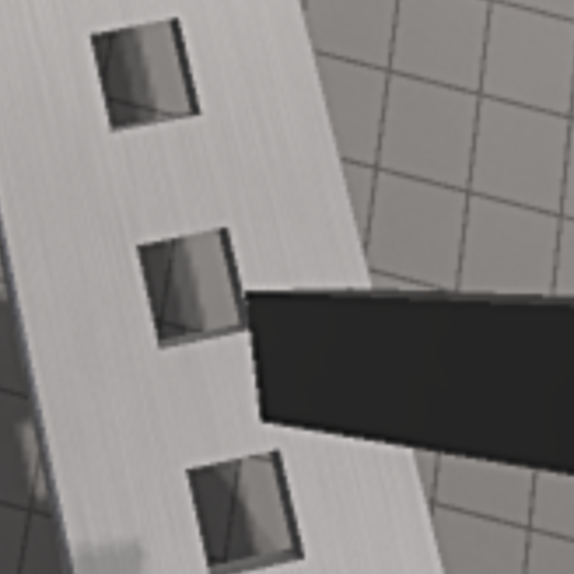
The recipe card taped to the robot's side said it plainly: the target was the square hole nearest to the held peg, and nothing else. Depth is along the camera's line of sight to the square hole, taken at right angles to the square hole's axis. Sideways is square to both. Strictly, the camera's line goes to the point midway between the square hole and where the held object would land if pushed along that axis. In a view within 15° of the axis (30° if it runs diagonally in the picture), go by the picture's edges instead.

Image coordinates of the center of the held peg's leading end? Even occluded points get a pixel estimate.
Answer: (305, 353)
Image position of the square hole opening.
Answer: (193, 287)
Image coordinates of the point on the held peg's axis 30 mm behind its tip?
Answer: (533, 376)
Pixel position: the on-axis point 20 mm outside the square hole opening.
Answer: (262, 322)
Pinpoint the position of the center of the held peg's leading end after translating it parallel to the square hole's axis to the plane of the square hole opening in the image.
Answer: (164, 280)
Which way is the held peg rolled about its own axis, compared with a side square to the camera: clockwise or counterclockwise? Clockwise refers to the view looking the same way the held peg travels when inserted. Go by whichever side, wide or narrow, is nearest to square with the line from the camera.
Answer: counterclockwise
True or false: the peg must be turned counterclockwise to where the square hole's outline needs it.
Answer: True
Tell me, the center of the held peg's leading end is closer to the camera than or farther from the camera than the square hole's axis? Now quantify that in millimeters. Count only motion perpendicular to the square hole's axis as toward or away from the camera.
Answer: closer, 2.8 mm
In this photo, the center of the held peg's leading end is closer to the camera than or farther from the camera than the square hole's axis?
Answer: closer
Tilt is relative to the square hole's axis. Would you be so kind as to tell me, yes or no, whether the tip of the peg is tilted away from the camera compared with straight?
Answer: No
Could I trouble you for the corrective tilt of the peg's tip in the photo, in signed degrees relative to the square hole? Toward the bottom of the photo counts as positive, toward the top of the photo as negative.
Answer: -10°
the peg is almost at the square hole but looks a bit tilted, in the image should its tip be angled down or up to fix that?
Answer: its tip should be angled up.
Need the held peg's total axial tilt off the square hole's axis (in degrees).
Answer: 11 deg
